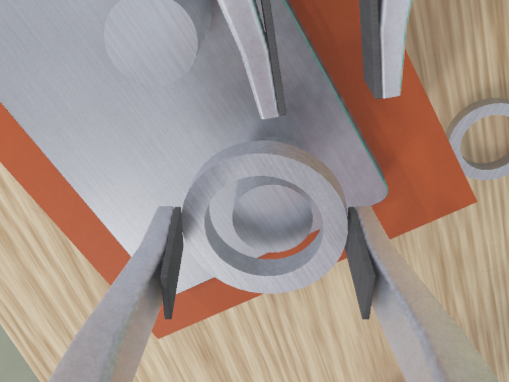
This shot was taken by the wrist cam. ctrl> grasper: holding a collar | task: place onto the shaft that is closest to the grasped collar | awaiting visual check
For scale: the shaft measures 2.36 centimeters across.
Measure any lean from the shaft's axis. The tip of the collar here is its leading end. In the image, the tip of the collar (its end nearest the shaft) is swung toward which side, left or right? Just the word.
right

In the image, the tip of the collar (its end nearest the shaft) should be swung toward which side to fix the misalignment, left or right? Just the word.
left

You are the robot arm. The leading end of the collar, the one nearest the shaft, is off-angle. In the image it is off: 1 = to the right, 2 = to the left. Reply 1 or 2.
1

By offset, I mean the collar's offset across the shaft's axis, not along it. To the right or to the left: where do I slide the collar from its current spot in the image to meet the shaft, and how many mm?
To the right, 1.9 mm

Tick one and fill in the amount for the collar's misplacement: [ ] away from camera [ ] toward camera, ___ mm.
Toward camera, 6.8 mm

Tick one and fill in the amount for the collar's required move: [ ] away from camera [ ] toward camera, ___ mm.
Away from camera, 6.8 mm

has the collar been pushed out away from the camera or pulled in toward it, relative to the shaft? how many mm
pulled in toward the camera, 6.8 mm
